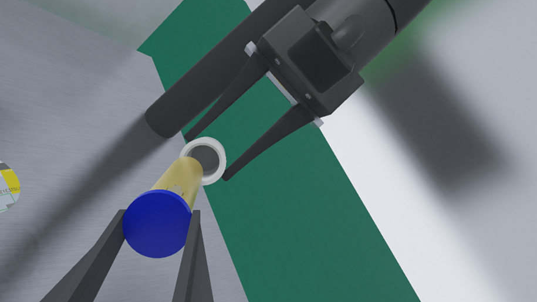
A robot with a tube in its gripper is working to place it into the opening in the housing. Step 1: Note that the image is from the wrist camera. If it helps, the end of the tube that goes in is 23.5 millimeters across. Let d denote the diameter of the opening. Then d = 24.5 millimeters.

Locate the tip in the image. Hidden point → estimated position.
(186, 172)

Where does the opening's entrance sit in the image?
(202, 162)

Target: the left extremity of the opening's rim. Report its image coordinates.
(185, 162)

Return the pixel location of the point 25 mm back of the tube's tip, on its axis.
(182, 179)

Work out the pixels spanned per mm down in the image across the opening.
1.4

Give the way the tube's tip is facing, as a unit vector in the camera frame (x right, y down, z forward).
[-0.08, -0.12, 0.99]

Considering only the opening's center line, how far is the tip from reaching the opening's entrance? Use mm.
Can't tell exactly from nearly end-on: roughly 0 to 14 mm. A look from the side would settle it.

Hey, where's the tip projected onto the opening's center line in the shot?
(202, 162)

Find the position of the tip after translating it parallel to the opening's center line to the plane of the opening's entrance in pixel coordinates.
(186, 172)

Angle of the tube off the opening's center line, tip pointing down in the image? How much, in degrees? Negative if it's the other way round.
-4

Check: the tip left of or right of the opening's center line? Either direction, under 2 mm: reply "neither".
Left

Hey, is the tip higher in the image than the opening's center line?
No

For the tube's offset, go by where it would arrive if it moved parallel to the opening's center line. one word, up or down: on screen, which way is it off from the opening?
down

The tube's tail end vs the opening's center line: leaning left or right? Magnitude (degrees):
1° left
